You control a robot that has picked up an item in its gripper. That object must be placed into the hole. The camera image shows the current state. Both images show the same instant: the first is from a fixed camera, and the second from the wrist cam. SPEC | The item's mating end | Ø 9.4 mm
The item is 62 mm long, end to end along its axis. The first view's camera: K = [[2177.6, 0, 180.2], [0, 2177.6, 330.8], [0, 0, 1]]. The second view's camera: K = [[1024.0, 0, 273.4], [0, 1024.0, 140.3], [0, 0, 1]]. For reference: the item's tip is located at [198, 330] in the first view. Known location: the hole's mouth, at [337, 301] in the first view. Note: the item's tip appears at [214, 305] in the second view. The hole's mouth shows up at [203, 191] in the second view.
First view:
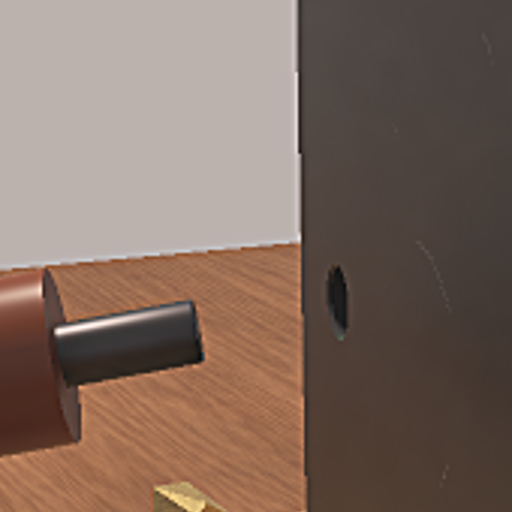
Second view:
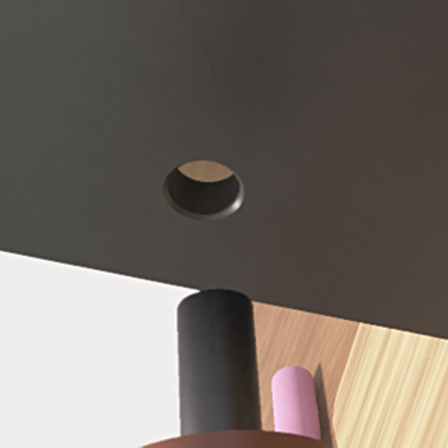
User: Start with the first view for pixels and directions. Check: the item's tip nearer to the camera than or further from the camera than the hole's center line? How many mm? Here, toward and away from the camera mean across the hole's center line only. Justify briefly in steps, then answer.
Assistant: The first view: tip at [198, 330], hole at [337, 301]
The second view: tip at [214, 305], hole at [203, 191]
Let g be the gap along the axis, d the offset away from the first view's camera, and s the offset downward in the first view
s ≈ 2.7 mm
In the first view it looks 20.2 mm out along the axis: 0.96 g + 0.27 d = 20.2
In the second view it looks 13.8 mm out along the axis: 0.68 g + 0.74 d - 0.04 s = 13.8
Solving: g = 21.2 mm, d = -0.7 mm
=> nearer, 0.7 mm
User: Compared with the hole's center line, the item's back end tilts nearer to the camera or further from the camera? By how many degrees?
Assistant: further, 16 degrees
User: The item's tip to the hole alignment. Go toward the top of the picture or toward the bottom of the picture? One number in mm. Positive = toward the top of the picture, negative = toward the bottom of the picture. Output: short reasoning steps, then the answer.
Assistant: Tip at [198, 330], hole at [337, 301]
Gap along the axis ≈ 21.1 mm
Pushed straight in, it lands at [339, 319]
Its miss has a component of 18.5 px toward the bottom of the picture
Scale that way ≈ 6.86 px/mm
Offset = 18.5 / 6.86 = 2.7 mm
=> 2.7
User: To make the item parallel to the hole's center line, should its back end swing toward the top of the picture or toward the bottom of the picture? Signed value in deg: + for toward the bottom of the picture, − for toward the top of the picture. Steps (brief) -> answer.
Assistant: Tip at [198, 330]
20 mm back along its center line: [62, 355]
If it were straight, that would be at [61, 341]
The difference has a component of 14.8 px toward the bottom of the picture
At about 6.98 px/mm, that's 14.8 / 6.98 = 2.1 mm
Its back end leans asin(2.1 / 20) = 6° that way, so its tip points toward the top of the picture
=> -6
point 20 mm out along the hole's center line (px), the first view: [203, 311]
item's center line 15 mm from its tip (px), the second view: [221, 425]
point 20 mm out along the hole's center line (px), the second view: [193, 300]
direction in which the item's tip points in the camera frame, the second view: [-0.08, -0.82, 0.56]
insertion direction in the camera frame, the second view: [0.01, -0.64, 0.77]
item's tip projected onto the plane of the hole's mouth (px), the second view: [223, 189]
